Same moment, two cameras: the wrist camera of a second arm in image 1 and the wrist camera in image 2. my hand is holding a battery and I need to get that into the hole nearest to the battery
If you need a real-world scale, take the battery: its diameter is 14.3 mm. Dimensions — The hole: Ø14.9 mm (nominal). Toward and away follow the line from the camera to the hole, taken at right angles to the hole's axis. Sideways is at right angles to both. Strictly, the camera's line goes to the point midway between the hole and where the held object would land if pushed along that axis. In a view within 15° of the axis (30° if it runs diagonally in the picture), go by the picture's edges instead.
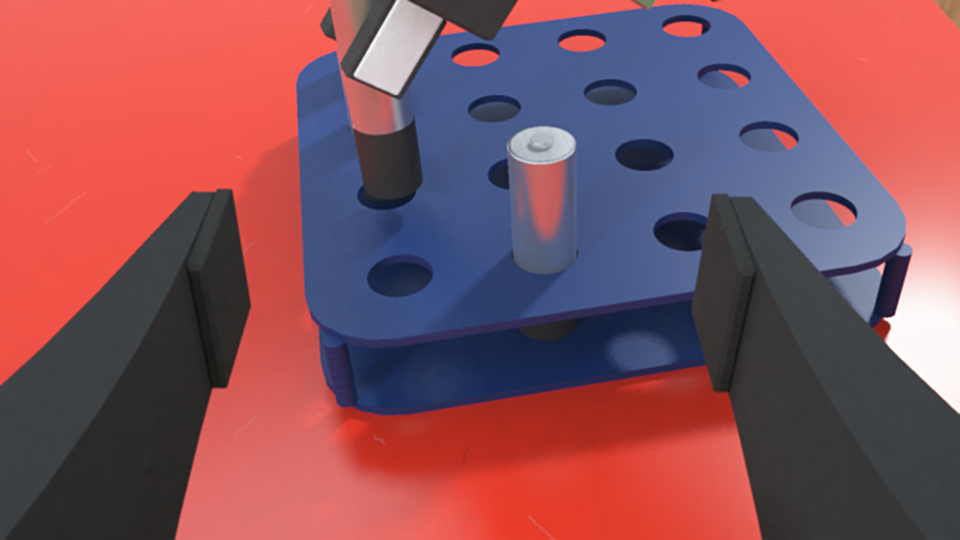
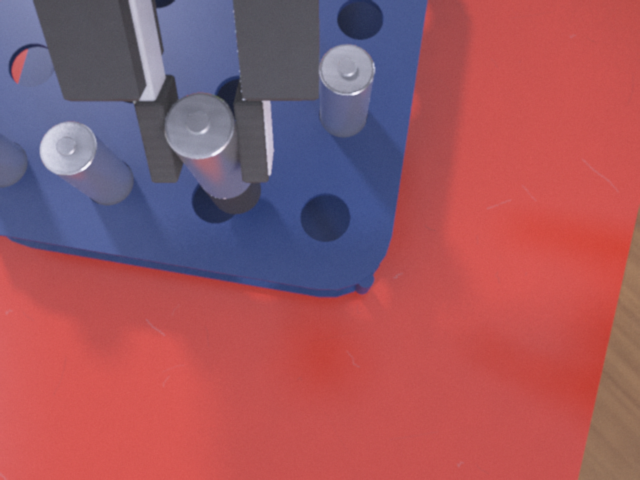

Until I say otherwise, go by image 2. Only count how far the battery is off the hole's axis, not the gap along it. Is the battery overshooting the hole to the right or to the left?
right
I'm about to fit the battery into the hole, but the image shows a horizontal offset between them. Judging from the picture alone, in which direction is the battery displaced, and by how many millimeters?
Right, 6.4 mm.
